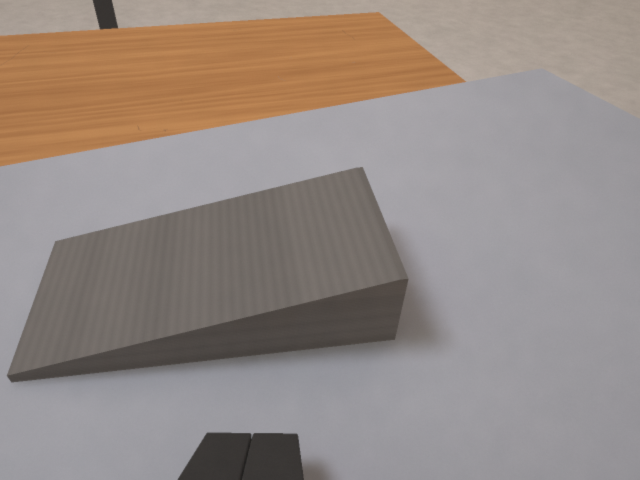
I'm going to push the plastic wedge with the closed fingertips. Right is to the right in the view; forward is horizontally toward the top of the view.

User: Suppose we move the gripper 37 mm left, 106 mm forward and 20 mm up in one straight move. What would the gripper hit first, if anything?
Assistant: The plastic wedge
